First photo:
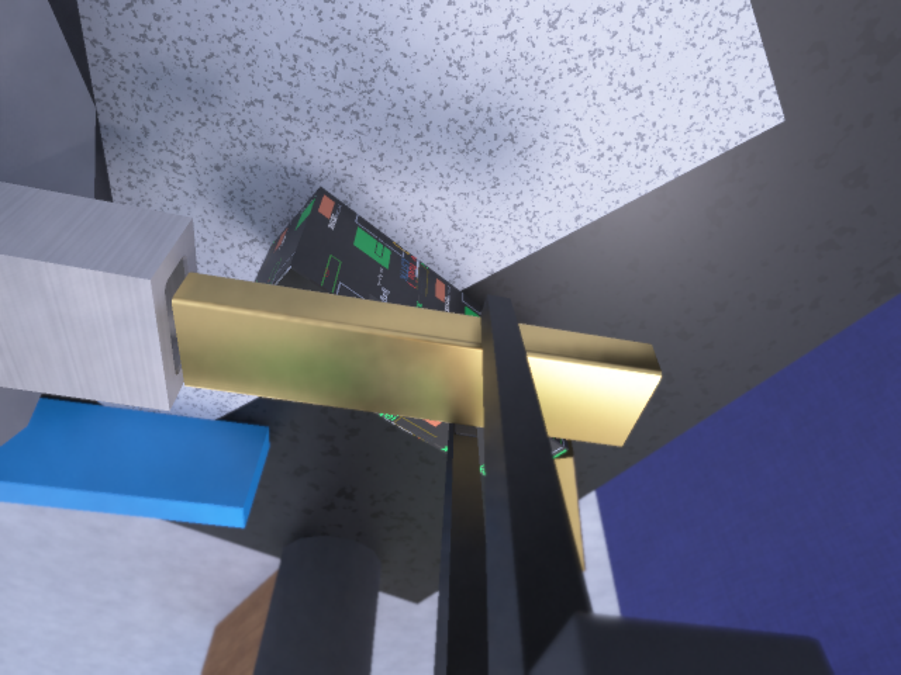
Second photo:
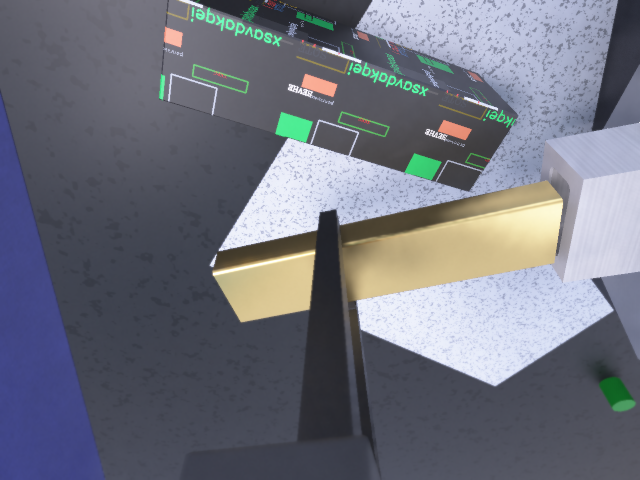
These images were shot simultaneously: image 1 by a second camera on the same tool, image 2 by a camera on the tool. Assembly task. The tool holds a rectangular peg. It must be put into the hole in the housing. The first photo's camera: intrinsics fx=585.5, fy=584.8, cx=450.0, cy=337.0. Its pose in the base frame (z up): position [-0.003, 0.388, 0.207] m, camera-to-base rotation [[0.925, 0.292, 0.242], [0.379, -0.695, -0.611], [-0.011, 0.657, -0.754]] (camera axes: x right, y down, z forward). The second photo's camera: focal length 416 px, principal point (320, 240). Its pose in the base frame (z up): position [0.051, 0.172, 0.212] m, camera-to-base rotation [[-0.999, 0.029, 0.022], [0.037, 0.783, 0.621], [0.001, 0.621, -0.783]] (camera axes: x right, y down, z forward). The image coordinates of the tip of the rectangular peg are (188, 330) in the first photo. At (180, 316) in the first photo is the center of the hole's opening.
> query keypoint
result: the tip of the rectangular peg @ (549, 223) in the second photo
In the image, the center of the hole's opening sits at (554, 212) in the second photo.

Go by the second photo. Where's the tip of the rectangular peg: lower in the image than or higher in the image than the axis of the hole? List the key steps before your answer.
Leading end at (549, 223), hole at (554, 212)
Gap along the axis ≈ 3.7 mm
Pushed straight in, it lands at (560, 221)
Its miss has a component of 9.7 px toward the bottom of the picture
Scale that way ≈ 2.68 px/mm
Offset = 9.7 / 2.68 = 3.6 mm
So: Lower
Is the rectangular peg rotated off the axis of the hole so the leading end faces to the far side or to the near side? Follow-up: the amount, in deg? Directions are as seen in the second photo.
Near side, 1 degree
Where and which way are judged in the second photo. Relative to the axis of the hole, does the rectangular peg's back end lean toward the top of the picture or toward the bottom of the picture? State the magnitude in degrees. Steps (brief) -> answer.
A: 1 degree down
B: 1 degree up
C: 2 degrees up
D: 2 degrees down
Leading end at (549, 223)
50 mm back along its center line: (414, 250)
If it were straight, that would be at (413, 245)
The difference has a component of 5.3 px toward the bottom of the picture
At about 2.59 px/mm, that's 5.3 / 2.59 = 2.0 mm
Its back end leans asin(2.0 / 50) = 2° that way, so its leading end points toward the top of the picture
So: D
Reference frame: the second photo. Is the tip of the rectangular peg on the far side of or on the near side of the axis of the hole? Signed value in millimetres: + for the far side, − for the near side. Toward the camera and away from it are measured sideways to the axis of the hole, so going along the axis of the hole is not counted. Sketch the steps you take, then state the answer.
The second photo: leading end at (549, 223), hole at (554, 212)
The first photo: leading end at (188, 330), hole at (180, 316)
Let g be the gap along the axis, d the offset away from the second photo's camera, and s the offset downward in the second photo
s ≈ 3.6 mm
In the second photo it looks 1.9 mm out along the axis: 0.93 g + 0.37 d = 1.9
In the first photo it looks 3.4 mm across the axis (down is positive): -0.99 d - 0.12 s = 3.4
Solving: g = 3.6 mm, d = -3.9 mm
So: -3.9
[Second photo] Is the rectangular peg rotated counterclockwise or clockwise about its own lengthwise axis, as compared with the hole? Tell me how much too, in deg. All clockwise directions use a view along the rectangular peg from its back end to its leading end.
Clockwise, 1 degree
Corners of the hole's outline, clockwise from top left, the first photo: (185, 254), (193, 341), (176, 375), (165, 286)
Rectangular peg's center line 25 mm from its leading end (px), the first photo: (282, 344)
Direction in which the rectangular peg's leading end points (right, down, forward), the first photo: [-0.98, -0.15, -0.09]
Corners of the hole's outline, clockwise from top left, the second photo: (551, 166), (569, 186), (556, 256), (541, 233)
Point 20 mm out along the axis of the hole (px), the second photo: (499, 221)
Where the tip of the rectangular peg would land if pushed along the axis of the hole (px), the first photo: (173, 328)
